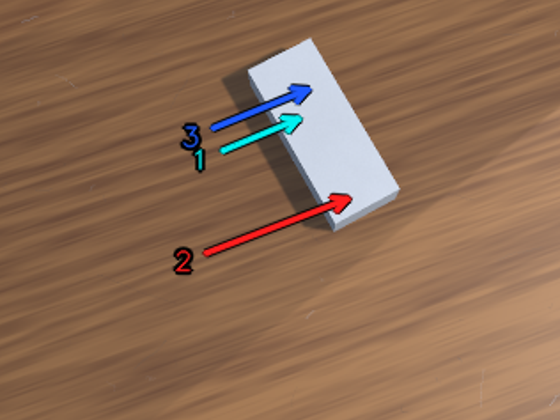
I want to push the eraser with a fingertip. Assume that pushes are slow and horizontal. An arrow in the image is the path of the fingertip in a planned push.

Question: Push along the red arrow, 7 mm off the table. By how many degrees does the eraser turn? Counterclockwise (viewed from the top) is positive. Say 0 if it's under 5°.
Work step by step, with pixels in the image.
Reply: The push goes from (206, 253) to (347, 199).
In the image, it goes mostly right.
The center of mass is at (322, 135).
The push's line passes below the center of mass.
Pushing right, below the center of mass, turns it counterclockwise.
Answer: 34
